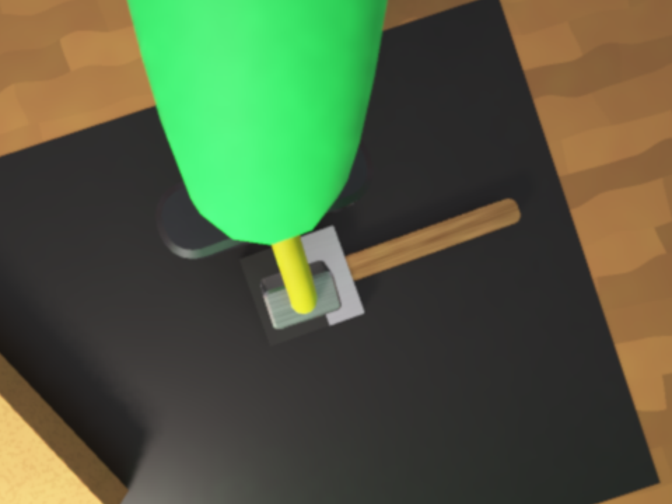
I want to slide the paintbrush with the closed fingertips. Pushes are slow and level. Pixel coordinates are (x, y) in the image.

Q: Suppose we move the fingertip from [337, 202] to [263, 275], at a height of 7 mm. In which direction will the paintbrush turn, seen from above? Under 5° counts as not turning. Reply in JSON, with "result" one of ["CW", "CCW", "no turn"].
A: {"result": "CCW"}
